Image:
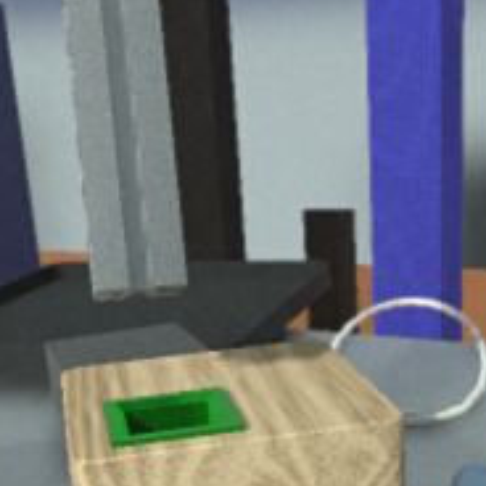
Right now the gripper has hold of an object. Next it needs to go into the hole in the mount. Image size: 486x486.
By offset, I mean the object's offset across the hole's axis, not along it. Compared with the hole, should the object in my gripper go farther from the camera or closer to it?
It should go closer to the camera.

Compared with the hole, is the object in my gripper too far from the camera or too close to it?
It's too far from the camera.

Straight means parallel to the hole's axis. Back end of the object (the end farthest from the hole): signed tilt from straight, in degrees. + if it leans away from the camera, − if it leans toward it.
19°

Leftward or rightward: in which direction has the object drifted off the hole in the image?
Leftward
